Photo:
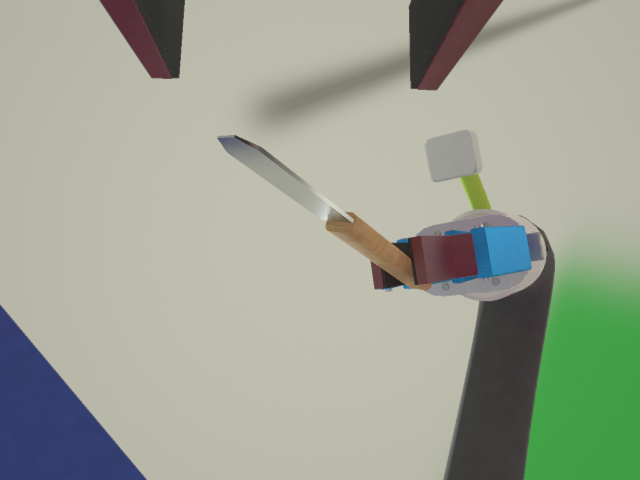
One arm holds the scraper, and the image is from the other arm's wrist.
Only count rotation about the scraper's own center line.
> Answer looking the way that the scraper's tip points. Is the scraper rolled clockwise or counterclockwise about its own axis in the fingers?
Counterclockwise

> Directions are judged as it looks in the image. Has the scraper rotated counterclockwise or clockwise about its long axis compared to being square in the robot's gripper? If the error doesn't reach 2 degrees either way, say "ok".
Clockwise

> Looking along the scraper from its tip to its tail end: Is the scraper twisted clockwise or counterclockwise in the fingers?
Clockwise
